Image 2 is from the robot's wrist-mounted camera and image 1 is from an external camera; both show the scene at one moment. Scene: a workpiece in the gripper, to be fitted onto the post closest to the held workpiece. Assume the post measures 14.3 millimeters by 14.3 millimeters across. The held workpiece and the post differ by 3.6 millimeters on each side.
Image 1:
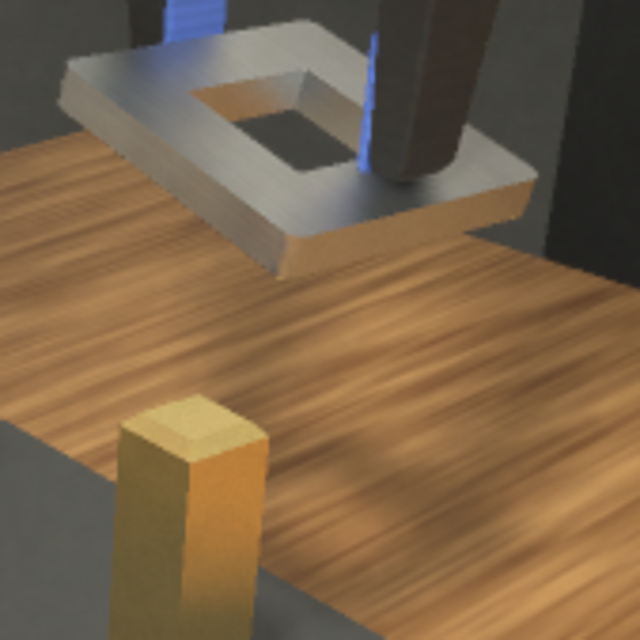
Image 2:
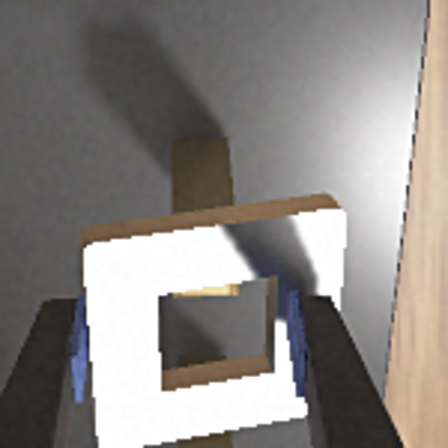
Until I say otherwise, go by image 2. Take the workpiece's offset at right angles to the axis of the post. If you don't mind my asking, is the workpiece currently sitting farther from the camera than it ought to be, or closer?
closer

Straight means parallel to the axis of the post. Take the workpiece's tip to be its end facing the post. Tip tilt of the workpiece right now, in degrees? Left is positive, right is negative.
+14°
